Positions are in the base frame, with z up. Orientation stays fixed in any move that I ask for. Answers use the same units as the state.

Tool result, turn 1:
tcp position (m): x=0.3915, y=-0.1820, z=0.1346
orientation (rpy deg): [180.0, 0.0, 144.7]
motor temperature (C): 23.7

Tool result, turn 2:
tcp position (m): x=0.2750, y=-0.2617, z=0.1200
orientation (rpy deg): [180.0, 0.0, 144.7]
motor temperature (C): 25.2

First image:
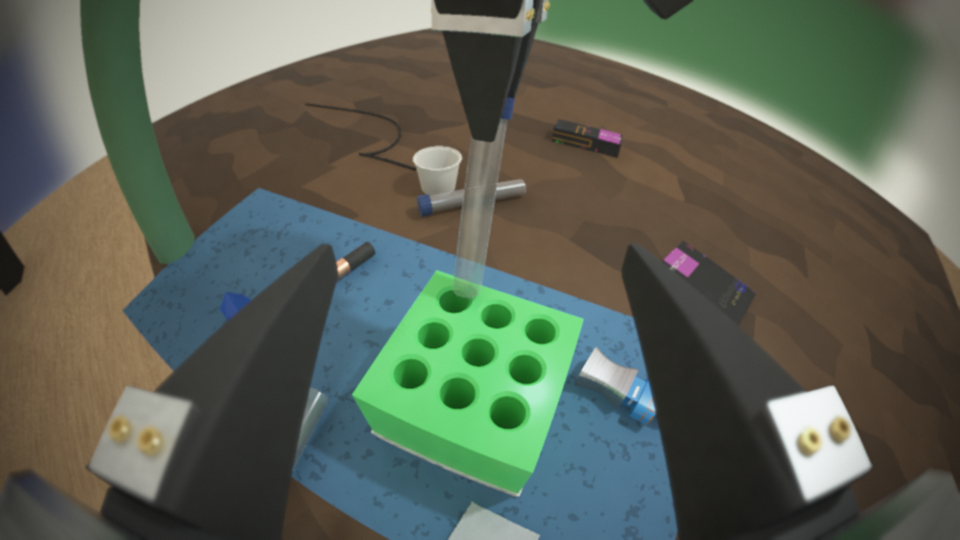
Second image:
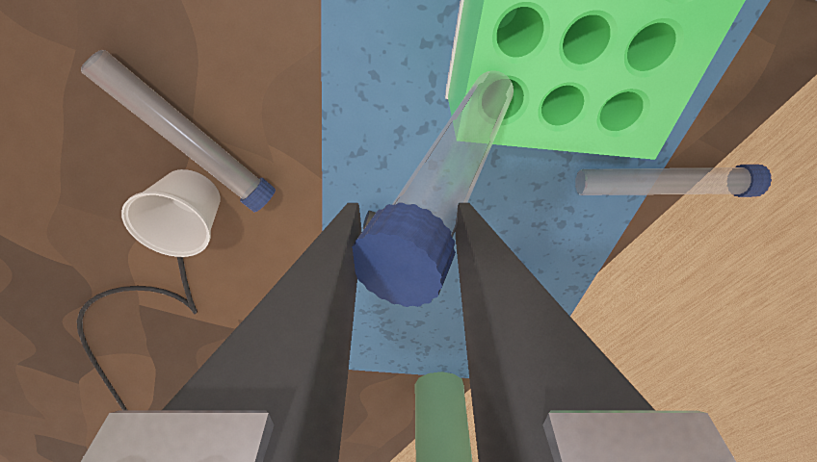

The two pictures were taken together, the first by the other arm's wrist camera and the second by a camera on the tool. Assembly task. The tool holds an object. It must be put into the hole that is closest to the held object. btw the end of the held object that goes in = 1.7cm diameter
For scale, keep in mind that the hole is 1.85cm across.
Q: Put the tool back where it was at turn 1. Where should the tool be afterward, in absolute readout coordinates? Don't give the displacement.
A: x=0.3915, y=-0.1820, z=0.1346

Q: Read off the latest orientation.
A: [180.0, 0.0, 144.7]
